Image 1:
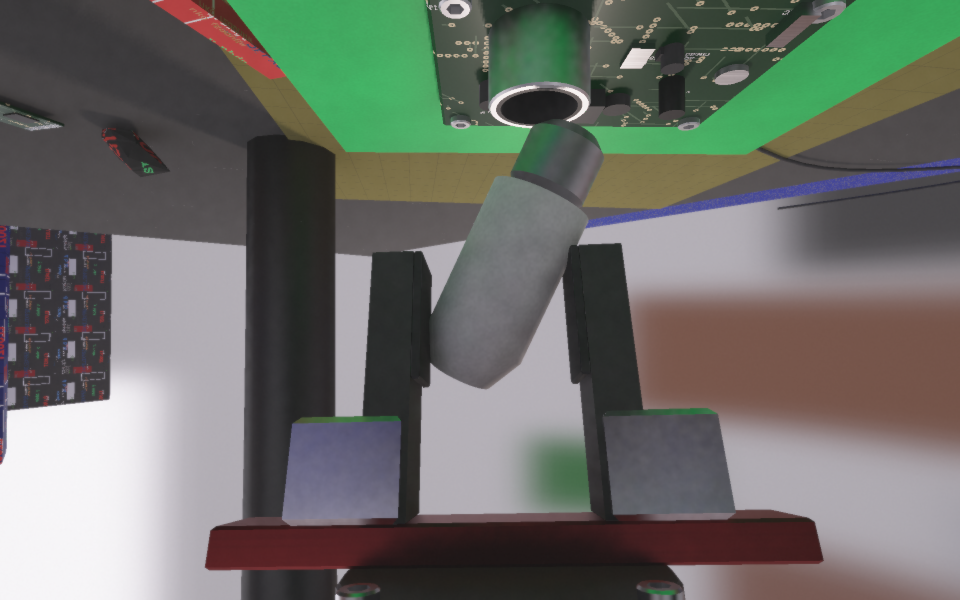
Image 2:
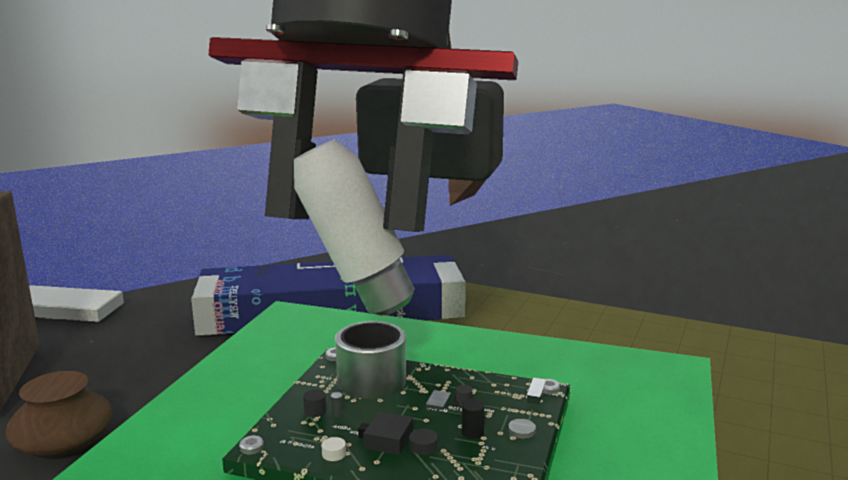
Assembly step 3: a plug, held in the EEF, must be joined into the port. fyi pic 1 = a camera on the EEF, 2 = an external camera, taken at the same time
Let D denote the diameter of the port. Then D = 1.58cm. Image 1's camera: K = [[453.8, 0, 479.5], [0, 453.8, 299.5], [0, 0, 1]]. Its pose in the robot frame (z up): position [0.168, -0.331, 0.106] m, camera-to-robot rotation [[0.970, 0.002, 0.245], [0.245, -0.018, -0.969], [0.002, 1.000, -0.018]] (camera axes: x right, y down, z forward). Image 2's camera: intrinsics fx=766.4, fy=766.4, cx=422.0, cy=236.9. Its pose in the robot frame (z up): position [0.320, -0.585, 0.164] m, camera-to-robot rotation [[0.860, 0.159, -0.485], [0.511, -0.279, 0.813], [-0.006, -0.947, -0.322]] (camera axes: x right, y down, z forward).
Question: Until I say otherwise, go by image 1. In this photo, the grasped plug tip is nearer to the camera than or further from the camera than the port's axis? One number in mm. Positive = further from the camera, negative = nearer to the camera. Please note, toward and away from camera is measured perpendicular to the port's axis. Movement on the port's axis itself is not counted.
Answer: -5
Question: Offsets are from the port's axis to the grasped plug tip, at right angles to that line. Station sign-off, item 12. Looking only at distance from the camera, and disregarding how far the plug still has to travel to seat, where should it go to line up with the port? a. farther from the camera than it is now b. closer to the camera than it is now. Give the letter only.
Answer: a
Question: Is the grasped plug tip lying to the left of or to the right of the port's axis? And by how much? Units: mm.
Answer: 7 mm right
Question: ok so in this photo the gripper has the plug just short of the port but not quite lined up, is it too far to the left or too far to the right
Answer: too far to the right
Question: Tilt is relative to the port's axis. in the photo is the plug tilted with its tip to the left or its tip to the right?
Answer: right
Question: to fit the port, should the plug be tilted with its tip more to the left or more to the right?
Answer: left
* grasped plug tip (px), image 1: (572, 134)
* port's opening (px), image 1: (538, 108)
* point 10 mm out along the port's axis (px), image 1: (539, 156)
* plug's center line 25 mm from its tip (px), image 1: (516, 252)
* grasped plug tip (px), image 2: (394, 306)
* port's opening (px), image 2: (370, 335)
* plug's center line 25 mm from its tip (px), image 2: (356, 231)
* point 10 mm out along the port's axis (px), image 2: (369, 304)
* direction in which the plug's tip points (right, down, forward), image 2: [0.43, 0.88, 0.22]
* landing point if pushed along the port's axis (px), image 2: (394, 329)
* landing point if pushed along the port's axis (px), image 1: (571, 95)
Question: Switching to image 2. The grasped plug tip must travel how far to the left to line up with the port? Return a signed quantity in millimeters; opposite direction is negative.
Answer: 7
